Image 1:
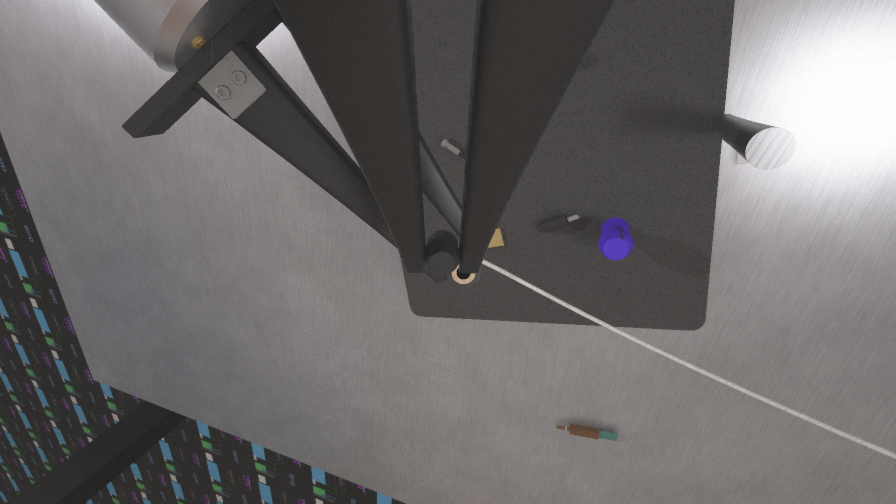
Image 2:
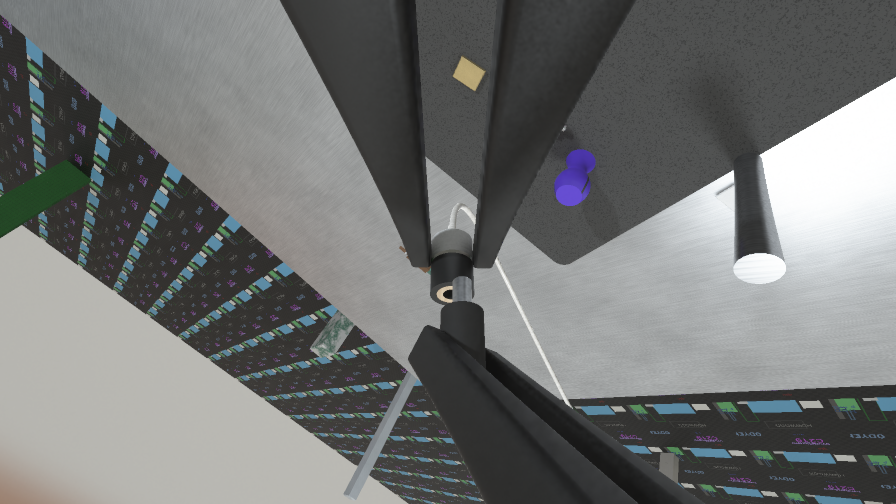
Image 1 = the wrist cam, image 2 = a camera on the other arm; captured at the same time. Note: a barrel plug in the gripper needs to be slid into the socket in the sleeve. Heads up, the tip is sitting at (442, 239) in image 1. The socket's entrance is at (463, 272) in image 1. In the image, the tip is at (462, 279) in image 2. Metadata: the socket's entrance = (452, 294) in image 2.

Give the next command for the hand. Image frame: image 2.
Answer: Shift the barrel plug 3 mm to the left and 18 mm further from the camera. Then push it straight in.
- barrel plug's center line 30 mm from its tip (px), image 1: (442, 257)
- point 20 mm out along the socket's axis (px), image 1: (466, 287)
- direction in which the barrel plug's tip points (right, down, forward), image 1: [0.00, -0.24, 0.97]
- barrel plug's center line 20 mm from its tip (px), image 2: (462, 342)
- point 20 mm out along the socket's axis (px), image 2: (452, 349)
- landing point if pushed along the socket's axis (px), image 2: (461, 261)
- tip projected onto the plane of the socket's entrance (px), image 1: (442, 236)
